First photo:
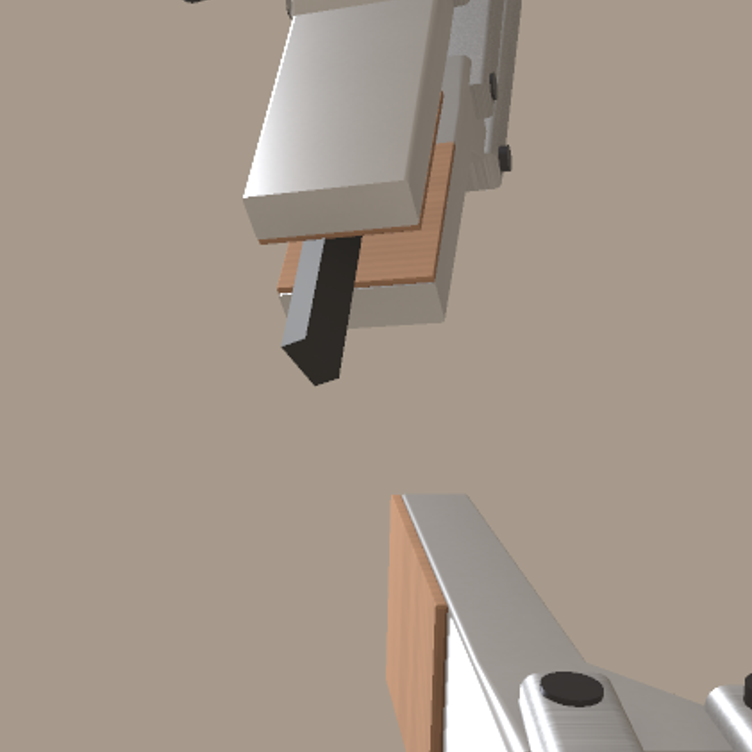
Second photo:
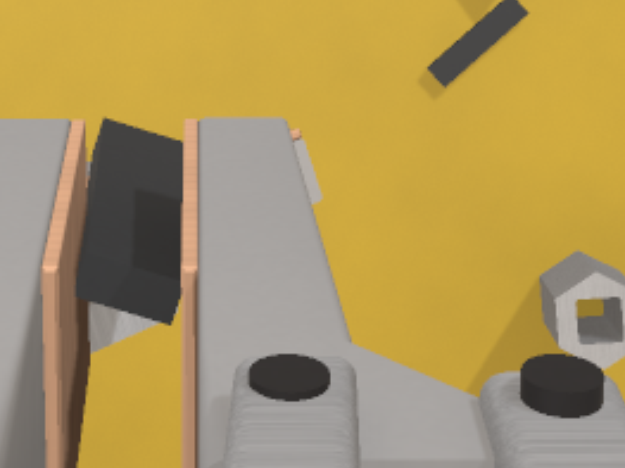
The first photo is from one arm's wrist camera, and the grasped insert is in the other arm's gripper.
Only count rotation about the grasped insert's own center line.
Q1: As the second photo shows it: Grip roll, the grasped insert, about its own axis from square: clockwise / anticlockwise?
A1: Clockwise
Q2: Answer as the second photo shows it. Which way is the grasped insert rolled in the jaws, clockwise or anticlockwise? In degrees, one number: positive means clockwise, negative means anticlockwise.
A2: 18
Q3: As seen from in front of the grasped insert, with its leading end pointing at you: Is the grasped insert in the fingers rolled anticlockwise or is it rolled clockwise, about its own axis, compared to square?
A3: Anticlockwise
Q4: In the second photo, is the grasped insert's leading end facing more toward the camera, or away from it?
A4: Away
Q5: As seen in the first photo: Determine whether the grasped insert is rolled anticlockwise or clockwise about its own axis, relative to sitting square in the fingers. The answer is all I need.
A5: Anticlockwise
